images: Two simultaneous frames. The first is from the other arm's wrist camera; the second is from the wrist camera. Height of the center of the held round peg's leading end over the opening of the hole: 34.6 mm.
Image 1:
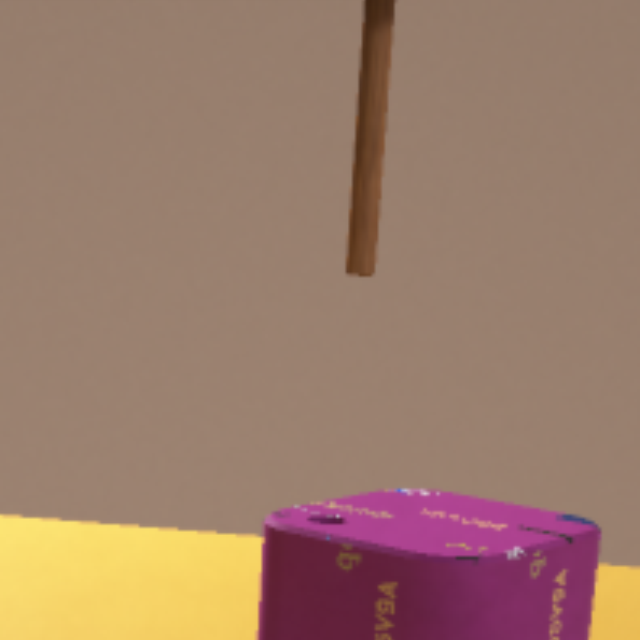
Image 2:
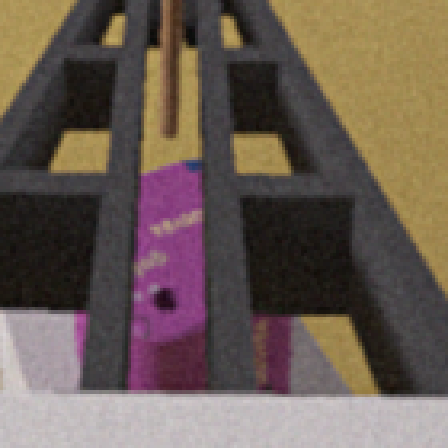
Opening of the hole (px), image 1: (327, 520)
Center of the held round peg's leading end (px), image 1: (360, 274)
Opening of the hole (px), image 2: (166, 300)
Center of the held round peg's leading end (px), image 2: (168, 132)
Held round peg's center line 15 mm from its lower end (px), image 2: (170, 62)
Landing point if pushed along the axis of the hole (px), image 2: (166, 288)
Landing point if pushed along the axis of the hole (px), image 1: (343, 519)
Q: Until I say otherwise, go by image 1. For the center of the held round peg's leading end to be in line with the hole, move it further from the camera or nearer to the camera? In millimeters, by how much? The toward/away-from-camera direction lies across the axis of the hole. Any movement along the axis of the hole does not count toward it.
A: 1.2 mm nearer
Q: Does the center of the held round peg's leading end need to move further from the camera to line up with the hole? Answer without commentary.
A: No
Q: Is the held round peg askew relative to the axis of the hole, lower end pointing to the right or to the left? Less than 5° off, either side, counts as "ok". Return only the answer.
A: ok
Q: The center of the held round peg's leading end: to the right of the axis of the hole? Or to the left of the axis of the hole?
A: Right
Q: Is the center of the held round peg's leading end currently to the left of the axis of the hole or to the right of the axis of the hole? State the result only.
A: Right
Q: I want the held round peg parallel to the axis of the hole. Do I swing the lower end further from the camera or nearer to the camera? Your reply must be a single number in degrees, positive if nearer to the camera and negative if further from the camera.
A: 1
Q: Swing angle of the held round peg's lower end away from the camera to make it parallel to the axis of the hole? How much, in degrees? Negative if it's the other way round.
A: -1
